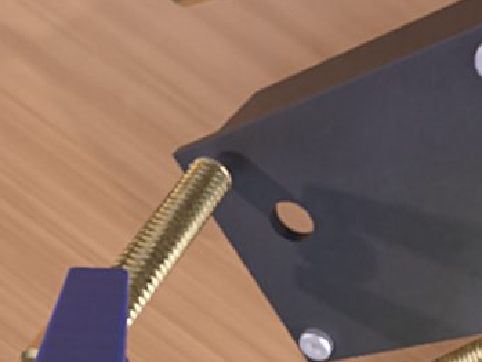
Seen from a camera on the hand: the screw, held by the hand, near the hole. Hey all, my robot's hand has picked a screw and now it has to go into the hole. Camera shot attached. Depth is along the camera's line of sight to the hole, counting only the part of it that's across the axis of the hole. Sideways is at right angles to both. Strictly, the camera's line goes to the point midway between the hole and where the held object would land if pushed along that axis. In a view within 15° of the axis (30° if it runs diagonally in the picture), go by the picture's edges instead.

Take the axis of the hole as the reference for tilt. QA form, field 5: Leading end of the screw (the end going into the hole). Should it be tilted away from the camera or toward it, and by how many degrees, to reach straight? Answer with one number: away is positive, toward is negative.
7.1°
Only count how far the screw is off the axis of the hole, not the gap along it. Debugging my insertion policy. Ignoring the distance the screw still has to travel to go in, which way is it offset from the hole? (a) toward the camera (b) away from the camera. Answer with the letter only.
a
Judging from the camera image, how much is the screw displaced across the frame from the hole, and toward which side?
16 mm toward the left
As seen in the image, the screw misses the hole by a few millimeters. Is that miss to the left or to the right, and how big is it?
To the left, 16 mm
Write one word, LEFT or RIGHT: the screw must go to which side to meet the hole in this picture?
RIGHT
